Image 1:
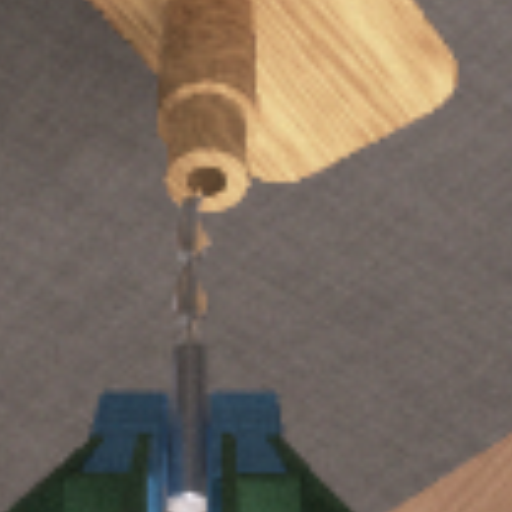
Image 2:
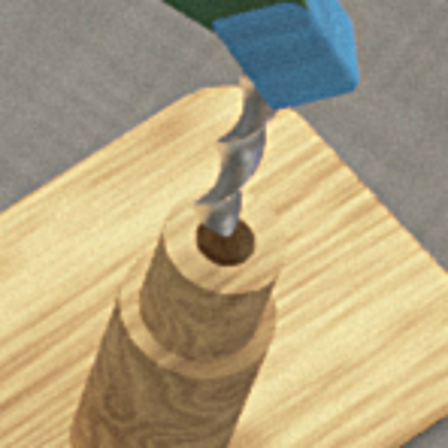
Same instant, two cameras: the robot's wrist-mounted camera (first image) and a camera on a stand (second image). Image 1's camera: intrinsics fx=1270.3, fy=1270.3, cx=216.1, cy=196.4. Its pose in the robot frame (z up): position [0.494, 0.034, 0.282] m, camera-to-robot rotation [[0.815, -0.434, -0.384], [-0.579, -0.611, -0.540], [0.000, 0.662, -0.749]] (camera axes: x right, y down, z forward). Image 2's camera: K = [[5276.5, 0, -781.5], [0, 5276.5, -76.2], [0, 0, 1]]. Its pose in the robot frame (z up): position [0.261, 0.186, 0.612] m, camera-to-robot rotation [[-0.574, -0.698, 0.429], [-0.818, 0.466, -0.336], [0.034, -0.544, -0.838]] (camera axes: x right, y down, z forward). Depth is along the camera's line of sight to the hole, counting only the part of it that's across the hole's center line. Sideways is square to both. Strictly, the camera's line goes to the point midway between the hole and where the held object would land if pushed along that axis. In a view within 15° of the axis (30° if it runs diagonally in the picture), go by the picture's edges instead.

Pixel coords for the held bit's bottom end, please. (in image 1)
(192, 200)

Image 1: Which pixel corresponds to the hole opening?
(206, 181)

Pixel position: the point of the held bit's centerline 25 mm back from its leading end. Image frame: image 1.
(190, 320)

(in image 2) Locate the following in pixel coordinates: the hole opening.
(225, 239)

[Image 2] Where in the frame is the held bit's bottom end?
(212, 219)

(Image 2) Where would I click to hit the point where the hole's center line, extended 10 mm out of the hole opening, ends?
(244, 192)

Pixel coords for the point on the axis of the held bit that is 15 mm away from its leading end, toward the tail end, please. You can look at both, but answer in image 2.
(240, 145)

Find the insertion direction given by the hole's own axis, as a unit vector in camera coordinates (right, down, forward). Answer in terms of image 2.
[-0.03, 0.54, 0.84]

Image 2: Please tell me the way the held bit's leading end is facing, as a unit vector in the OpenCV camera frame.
[-0.03, 0.55, 0.84]

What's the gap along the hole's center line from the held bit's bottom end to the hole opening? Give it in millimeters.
7.9 mm

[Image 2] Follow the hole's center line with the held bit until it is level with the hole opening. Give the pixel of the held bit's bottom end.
(198, 256)

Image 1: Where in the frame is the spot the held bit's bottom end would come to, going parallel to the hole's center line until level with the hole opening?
(193, 166)

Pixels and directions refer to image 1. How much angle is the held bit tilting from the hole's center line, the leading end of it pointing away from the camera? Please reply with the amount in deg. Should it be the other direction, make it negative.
0

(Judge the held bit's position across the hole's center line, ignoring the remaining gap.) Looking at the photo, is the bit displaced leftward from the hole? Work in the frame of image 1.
Yes

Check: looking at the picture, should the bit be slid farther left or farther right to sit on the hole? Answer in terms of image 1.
Farther right

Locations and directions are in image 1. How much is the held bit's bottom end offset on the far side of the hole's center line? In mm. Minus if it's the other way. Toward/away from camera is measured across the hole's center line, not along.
-3.0

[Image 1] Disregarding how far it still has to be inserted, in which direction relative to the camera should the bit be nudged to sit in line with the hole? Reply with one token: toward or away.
away

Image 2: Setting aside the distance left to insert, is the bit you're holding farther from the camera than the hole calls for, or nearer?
Nearer

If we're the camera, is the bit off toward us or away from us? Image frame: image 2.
toward us
